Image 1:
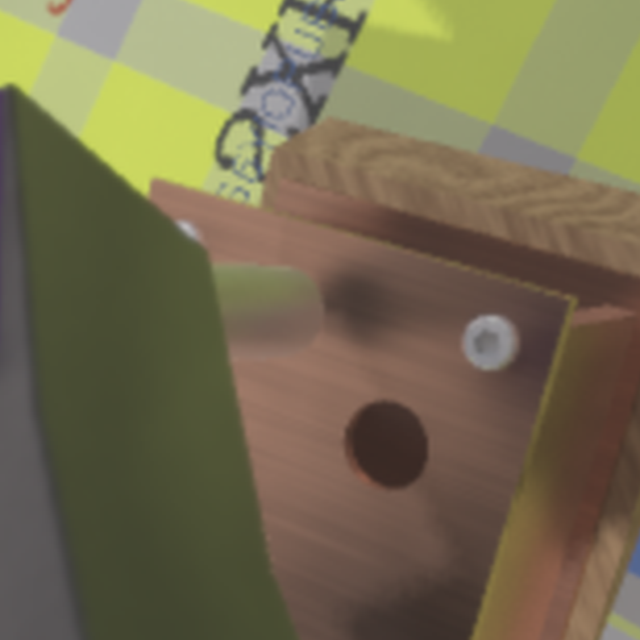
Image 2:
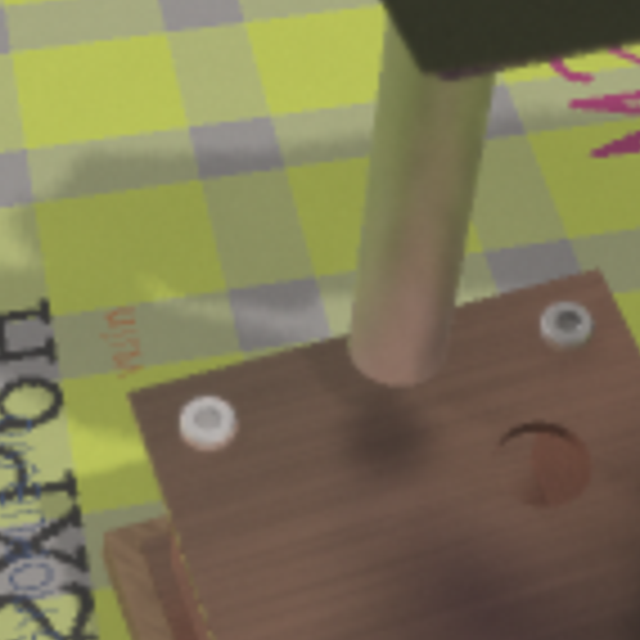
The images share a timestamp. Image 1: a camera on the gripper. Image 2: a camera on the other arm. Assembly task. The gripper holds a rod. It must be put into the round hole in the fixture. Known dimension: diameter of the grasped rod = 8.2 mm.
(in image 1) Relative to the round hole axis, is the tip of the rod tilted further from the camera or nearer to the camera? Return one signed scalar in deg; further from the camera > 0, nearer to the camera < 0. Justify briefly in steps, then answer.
If it were straight, the rod would be seen about 29° from end-on
It's seen about 24° from end-on
Its rear end leans 29 - 24 = 5° nearer to the camera, so its tip points further from the camera
=> 5
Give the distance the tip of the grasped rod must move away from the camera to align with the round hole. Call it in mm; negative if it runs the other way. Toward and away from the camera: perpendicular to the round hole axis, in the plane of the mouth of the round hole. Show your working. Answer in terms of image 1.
Image 1: tip at (285, 311), round hole at (385, 445)
Image 2: tip at (396, 354), round hole at (542, 464)
Let g be the gap along the axis, d the offset away from image 1's camera, and s the offset downward in image 1
s ≈ -13.8 mm
In image 1 it looks 5.2 mm out along the axis: 0.45 g + 0.89 d + 0.09 s = 5.2
In image 2 it looks 6.2 mm out along the axis: 0.53 g - 0.74 d - 0.41 s = 6.2
Solving: g = 6.5 mm, d = 3.9 mm
=> -3.9
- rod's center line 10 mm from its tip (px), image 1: (236, 312)
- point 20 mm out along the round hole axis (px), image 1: (276, 475)
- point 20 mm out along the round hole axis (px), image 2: (573, 329)
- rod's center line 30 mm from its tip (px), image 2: (435, 88)
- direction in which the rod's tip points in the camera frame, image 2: [-0.12, 0.58, 0.80]
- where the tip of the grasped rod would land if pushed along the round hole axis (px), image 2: (392, 396)
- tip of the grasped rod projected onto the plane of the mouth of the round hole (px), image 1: (319, 307)
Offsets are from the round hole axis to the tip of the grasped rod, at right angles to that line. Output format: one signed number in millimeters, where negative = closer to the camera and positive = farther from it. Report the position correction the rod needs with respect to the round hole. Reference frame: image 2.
-4.3
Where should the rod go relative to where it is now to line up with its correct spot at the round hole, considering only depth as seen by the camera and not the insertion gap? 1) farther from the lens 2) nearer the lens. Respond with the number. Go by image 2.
2
